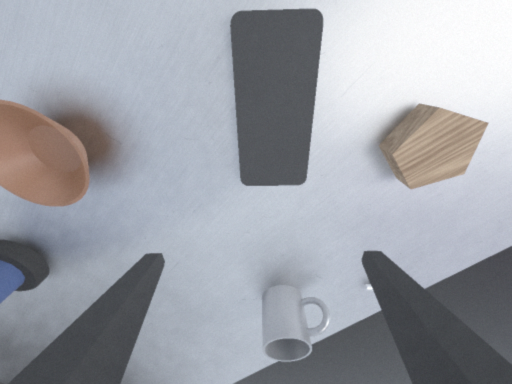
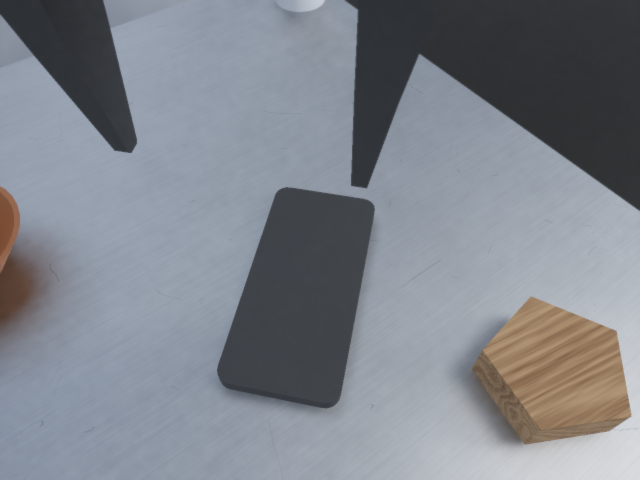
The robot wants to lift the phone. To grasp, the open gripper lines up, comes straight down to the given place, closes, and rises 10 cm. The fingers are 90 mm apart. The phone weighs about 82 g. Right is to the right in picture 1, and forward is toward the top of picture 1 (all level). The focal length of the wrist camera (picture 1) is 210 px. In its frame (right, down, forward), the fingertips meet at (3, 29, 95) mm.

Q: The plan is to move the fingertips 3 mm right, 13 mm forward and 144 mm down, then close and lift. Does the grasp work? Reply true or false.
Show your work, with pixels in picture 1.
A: Open fingertips: (219, 139) and (308, 137)
Their height above the table: 6 mm
Way in: a finger hits the phone at (308, 135).
Answer: false
